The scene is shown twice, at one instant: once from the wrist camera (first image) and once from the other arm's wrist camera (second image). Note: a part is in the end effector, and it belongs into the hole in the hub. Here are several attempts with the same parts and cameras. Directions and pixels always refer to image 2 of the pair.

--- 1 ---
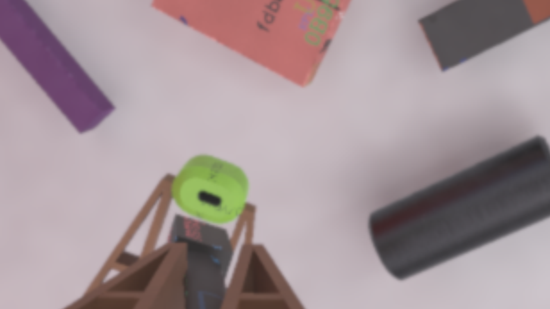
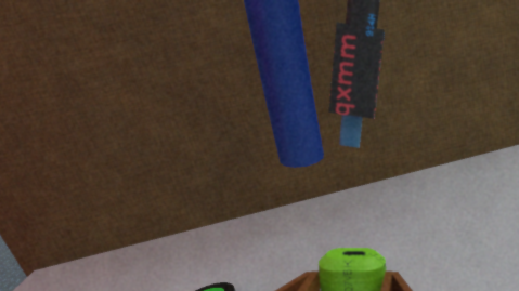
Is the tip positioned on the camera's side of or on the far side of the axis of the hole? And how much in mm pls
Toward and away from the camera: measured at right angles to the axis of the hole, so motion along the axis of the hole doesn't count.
2 mm to the far side
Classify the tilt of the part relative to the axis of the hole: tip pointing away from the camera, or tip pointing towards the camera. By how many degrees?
7° towards
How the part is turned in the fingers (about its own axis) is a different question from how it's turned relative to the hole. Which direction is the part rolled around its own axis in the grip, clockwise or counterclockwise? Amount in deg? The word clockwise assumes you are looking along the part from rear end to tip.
19° clockwise
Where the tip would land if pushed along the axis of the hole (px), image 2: x=355, y=250
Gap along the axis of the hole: 29 mm

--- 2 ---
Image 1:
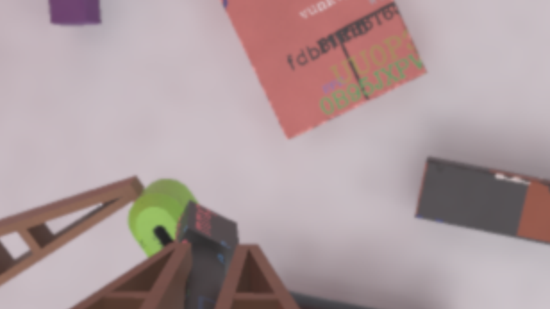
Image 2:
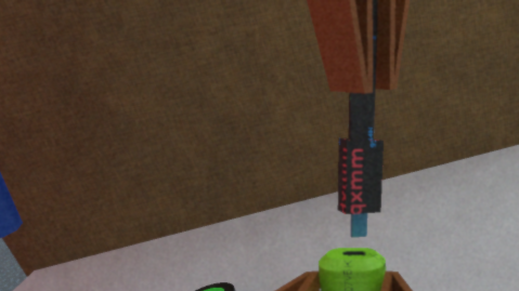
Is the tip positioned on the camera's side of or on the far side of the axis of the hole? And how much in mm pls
11 mm to the far side
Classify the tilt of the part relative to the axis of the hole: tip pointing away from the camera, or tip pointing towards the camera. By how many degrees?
6° towards
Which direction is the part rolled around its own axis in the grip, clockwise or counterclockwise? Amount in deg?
29° clockwise
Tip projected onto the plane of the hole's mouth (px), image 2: x=358, y=238
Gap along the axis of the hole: 1 mm
